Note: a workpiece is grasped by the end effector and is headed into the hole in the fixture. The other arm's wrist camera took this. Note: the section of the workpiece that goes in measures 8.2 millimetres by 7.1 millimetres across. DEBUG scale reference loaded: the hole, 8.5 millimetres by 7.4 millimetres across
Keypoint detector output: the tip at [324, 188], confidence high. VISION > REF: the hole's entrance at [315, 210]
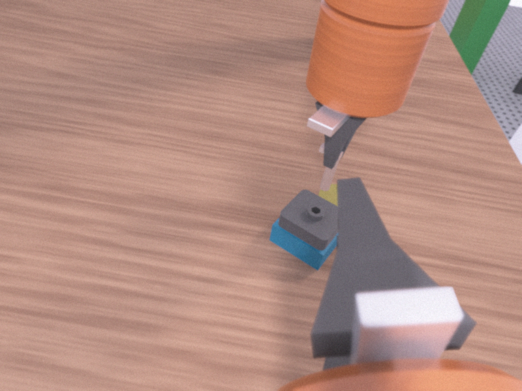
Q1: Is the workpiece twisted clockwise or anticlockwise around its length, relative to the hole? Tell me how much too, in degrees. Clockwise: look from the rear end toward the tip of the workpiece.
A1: Hard to tell from this view: somewhere between 7° clockwise and 27° anticlockwise. A closer look or another angle would help.

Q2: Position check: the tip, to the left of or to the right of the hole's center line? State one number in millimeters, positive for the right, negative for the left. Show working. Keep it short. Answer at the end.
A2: Tip at [324, 188], hole at [315, 210]
Gap along the axis ≈ 22.4 mm
Pushed straight in, it lands at [318, 207]
Its miss has a component of 1.3 px to the right
Scale that way ≈ 1.22 px/mm
Offset = 1.3 / 1.22 = 1.1 mm
Final answer: +1.1

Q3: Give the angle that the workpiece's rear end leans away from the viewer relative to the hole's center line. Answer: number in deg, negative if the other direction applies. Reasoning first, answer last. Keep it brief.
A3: If it were straight, the workpiece would be seen about 49° from end-on
It's seen about 52° from end-on
Its rear end leans 52 - 49 = 3° away from the viewer, so its tip points toward the viewer
Final answer: +3

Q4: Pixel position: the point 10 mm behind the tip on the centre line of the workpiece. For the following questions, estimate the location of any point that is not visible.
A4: [327, 178]

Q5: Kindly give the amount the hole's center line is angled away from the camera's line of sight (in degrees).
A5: 46

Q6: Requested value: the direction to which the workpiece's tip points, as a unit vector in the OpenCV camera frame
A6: [-0.14, 0.74, 0.66]

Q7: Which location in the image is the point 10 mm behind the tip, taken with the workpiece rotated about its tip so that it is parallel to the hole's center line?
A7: [327, 179]
